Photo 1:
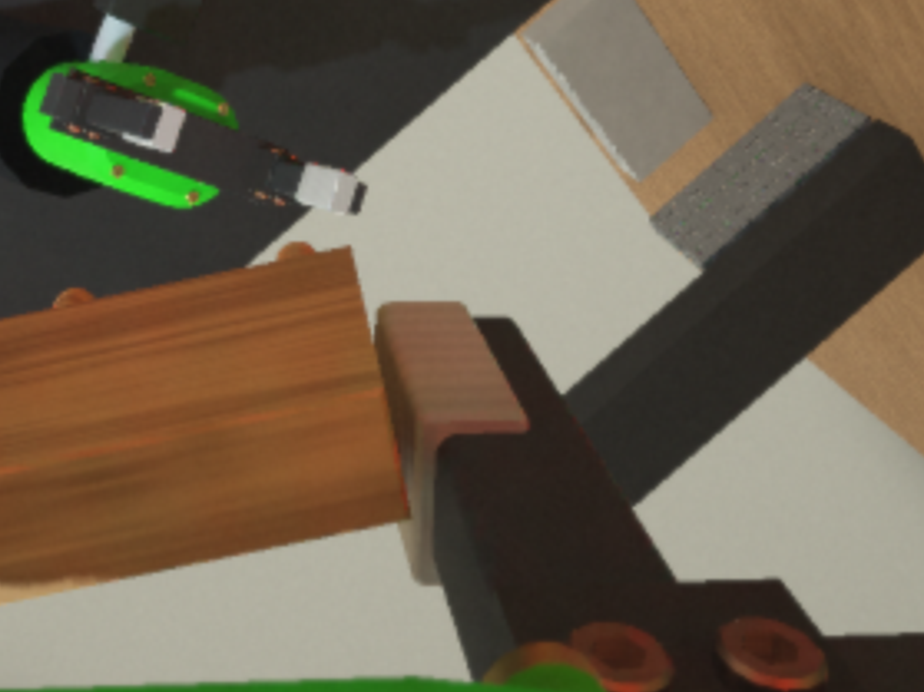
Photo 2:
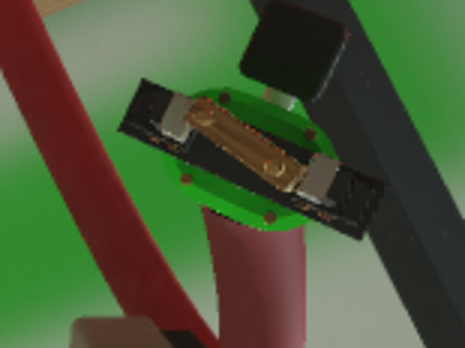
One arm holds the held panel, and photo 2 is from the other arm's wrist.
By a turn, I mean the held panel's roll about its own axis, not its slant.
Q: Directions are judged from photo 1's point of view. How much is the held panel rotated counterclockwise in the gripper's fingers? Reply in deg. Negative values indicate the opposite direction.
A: 12.6
